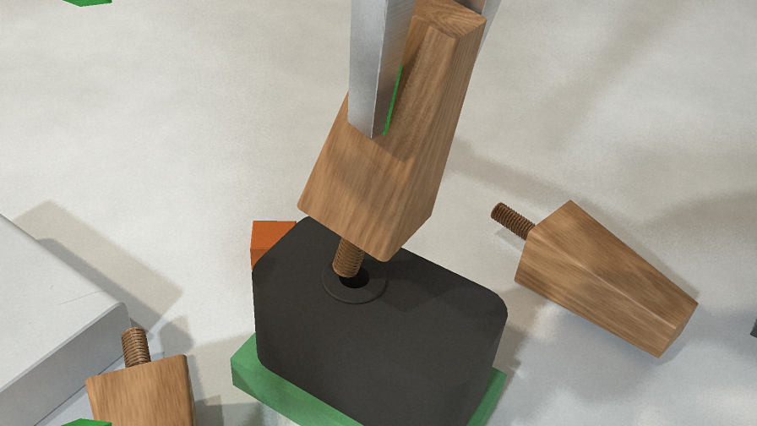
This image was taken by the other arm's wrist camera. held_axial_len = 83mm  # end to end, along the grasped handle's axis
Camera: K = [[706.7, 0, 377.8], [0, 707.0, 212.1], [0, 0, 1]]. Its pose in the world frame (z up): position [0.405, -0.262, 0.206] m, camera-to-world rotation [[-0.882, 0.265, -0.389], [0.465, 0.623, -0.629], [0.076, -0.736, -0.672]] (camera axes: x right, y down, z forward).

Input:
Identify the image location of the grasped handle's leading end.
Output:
(345, 268)
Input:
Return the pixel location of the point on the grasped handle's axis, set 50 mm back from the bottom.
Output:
(395, 131)
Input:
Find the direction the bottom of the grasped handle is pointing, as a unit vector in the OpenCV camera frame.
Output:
[-0.28, 0.73, 0.62]
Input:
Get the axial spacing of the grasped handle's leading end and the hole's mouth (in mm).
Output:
0.9 mm
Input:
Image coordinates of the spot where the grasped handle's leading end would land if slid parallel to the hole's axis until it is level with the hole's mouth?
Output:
(345, 270)
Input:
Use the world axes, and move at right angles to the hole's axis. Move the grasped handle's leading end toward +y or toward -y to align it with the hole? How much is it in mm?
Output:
+y, 3.4 mm
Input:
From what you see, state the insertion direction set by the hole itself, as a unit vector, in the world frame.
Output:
[0.00, 0.00, -1.00]
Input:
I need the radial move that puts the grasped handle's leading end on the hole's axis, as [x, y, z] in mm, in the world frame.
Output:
[-1.4, 3.4, 0.0]
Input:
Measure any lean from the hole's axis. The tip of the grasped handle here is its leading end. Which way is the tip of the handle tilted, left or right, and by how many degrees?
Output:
Left, 12 degrees
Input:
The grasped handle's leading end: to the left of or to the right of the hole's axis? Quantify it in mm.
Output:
Left, 2.9 mm
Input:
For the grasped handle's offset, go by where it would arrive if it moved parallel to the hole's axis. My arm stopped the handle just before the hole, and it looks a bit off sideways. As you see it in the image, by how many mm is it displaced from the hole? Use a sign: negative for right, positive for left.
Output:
+2.9 mm
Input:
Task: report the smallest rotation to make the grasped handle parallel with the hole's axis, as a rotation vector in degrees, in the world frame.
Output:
[4, 11, 0]
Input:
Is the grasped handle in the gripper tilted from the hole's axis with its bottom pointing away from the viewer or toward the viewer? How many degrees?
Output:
Toward, 2°
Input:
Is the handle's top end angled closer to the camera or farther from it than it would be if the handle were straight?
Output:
It's angled farther from the camera.
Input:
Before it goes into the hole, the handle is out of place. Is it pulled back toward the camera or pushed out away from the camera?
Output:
Pushed out
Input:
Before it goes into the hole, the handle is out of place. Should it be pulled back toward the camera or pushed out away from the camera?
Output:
Pulled back
